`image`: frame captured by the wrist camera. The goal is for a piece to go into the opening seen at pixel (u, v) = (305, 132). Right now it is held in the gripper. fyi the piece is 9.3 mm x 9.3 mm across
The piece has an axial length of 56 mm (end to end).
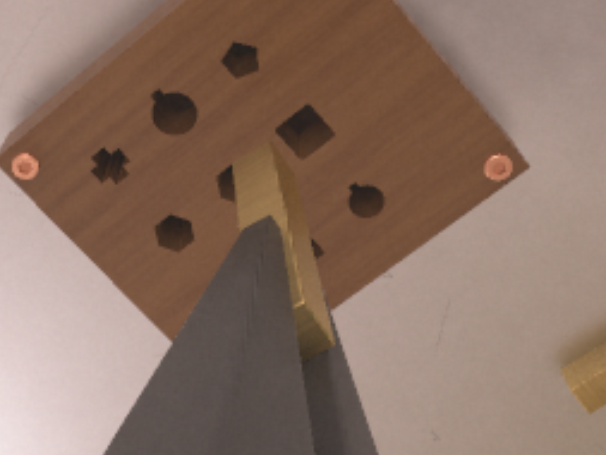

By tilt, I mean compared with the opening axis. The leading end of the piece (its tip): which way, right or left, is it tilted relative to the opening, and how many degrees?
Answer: Left, 3°
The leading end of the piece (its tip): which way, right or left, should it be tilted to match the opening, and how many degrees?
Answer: Right, 3°
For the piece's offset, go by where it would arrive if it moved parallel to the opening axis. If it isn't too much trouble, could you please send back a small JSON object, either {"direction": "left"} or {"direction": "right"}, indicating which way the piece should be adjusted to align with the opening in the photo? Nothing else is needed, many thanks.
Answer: {"direction": "right"}
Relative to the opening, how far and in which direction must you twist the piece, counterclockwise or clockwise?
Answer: Twist it 7° counterclockwise.
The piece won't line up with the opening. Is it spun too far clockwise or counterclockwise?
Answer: It's spun 7° too far clockwise.
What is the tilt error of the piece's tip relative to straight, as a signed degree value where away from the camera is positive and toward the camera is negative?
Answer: -3°
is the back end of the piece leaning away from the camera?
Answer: yes
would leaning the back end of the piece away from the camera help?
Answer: no
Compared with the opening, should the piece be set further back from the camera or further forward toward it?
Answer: Further back
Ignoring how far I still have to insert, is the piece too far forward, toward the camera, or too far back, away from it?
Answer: It's too far forward.
